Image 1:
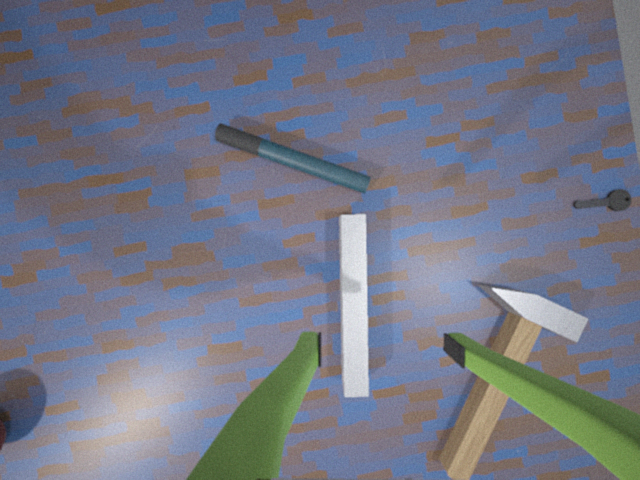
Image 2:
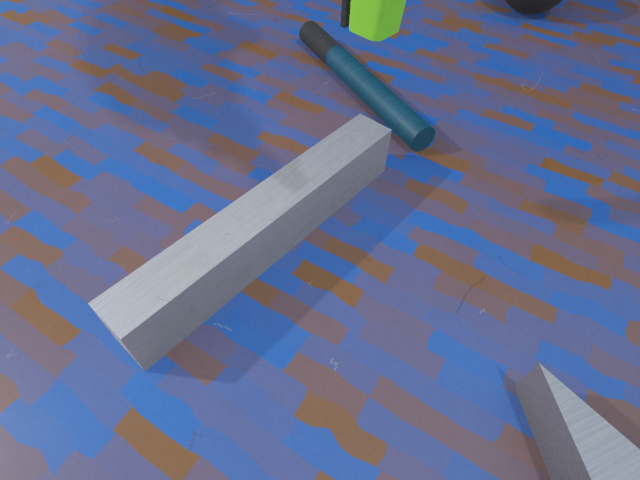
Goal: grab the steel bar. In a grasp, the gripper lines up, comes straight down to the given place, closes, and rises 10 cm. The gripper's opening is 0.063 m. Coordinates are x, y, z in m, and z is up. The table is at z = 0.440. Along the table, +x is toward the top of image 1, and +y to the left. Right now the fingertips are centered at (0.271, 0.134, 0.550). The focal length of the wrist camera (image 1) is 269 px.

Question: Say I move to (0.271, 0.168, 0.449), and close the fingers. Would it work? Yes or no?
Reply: No
